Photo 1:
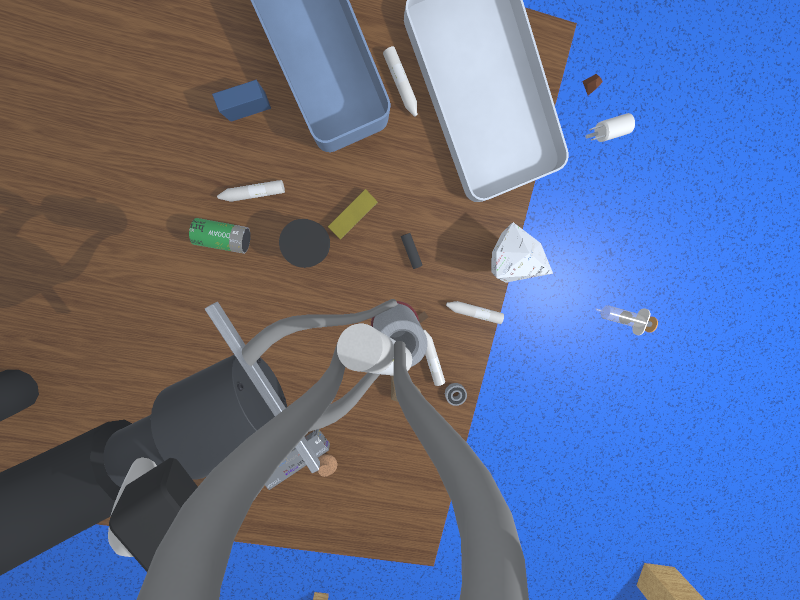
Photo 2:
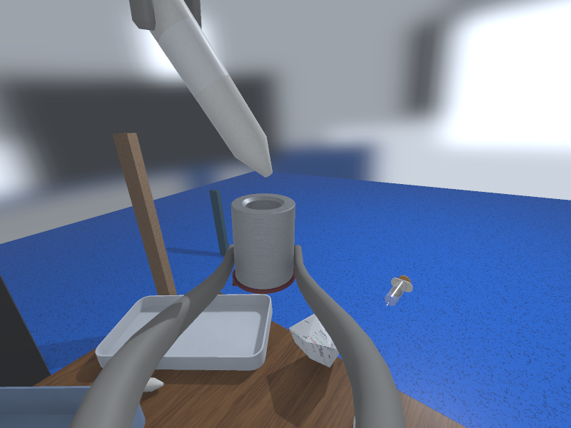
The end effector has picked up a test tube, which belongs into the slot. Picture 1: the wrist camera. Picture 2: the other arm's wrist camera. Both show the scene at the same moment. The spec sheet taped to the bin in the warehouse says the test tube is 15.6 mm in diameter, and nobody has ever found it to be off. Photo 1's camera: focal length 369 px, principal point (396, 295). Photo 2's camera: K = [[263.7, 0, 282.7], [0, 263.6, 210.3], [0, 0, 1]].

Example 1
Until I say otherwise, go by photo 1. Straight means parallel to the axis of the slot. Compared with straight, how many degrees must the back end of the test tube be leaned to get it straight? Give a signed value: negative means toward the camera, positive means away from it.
+31°
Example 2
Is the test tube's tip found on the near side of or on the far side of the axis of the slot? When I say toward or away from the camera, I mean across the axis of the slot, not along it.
far side
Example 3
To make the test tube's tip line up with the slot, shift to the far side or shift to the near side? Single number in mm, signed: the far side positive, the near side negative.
-3.3
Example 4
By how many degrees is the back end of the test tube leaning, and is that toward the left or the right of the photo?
8°, toward the left.
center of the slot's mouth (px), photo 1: (402, 345)
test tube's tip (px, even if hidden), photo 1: (401, 361)
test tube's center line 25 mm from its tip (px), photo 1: (392, 358)
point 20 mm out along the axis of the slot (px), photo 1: (406, 359)
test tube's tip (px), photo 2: (268, 174)
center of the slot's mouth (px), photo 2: (263, 202)
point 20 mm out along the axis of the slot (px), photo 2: (262, 159)
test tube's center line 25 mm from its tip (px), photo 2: (235, 123)
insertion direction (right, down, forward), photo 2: [-0.01, 0.94, 0.35]
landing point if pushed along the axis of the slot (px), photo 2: (268, 204)
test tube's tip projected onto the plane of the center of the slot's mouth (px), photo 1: (398, 351)
